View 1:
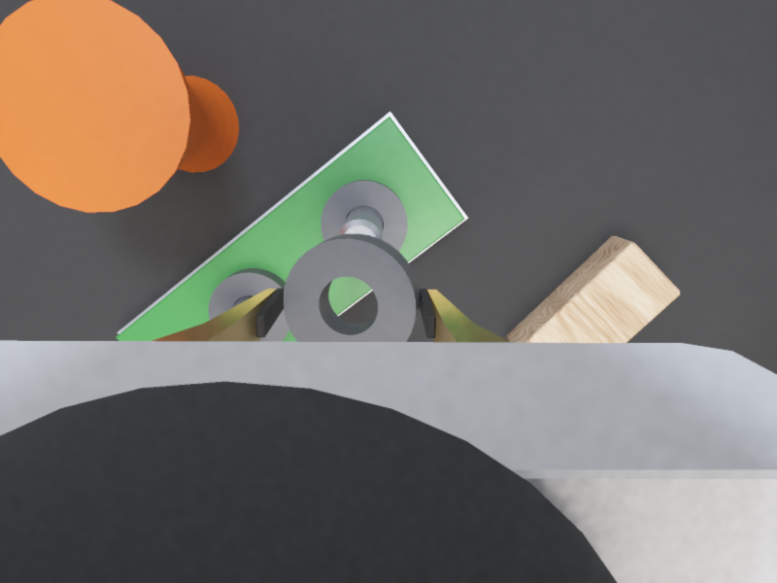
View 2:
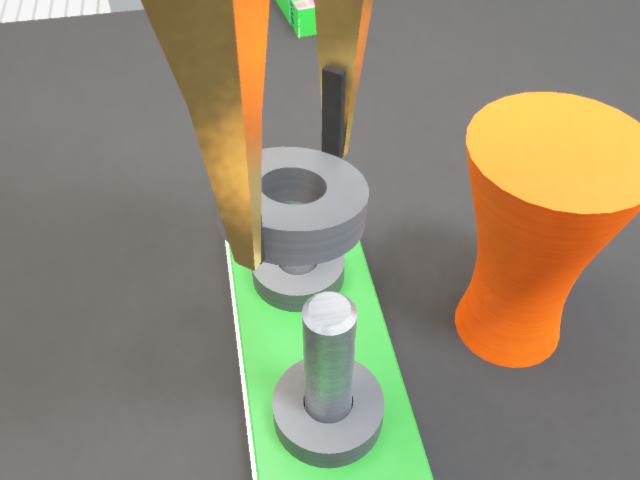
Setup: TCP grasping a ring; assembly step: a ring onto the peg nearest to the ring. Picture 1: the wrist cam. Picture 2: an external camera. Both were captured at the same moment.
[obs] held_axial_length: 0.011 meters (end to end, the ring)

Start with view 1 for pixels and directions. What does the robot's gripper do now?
Tilt the ring's tail end 10° to the right, pivoting on its leading end. Move the ring 12 mm toward the top of the picture. Then push it straight on.
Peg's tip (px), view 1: [359, 242]
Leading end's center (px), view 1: [356, 296]
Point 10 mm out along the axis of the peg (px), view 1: [358, 247]
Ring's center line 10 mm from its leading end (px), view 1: [349, 305]
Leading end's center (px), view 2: [291, 219]
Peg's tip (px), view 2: [329, 308]
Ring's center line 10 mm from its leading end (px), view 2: [292, 188]
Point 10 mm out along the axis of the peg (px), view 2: [329, 287]
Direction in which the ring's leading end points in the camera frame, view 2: [-0.07, 0.79, 0.60]
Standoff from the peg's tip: 32 mm
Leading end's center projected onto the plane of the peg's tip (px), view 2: [294, 294]
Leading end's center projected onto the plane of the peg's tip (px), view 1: [360, 274]

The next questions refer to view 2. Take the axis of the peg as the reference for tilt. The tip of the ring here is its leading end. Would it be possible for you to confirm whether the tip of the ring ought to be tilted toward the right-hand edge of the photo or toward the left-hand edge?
It ought to be tilted toward the right-hand edge.

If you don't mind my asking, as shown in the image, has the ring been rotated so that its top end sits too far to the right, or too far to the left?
Its top end sits 4° too far to the right.

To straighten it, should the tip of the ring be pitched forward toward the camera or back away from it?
The tip should be pitched back away from the camera.
